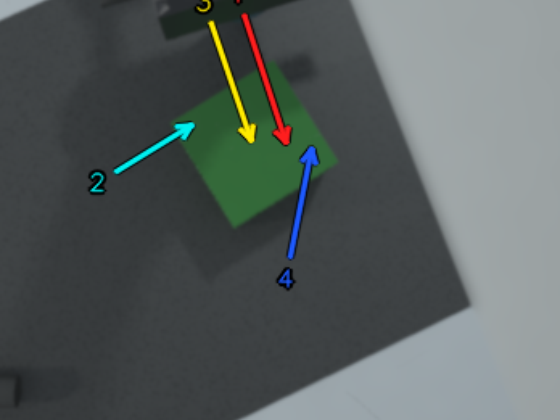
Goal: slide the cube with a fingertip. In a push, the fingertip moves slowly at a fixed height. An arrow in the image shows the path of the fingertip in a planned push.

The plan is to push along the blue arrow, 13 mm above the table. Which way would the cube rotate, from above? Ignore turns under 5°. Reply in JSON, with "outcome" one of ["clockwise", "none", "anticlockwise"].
{"outcome": "anticlockwise"}
